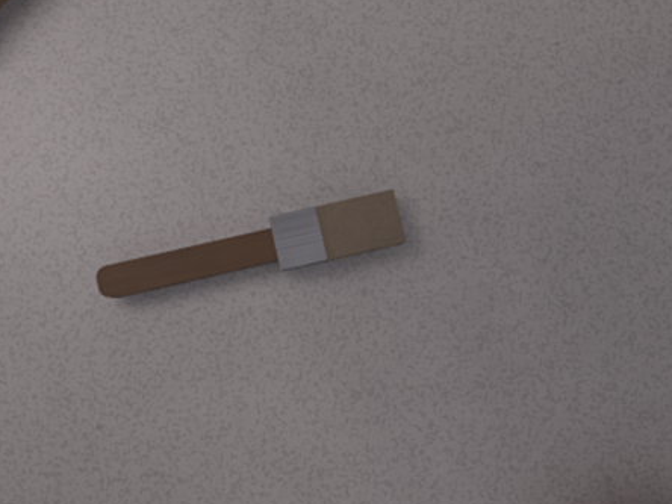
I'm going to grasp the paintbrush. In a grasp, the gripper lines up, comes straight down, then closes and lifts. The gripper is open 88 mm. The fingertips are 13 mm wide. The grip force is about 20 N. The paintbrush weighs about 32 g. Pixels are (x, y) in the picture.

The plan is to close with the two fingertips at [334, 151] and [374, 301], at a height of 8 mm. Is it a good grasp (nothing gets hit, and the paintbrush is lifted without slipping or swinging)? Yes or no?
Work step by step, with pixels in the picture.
Way in: clear.
The fingers overlap it by 4 mm from their tips.
Width at the pads: 30 mm
Once gripped, the pads press on it head-on.
Weight: about 32 g
Center of mass: [267, 246], 50 mm horizontally from the middle of where it's gripped
The pads can hold that.
Answer: Yes
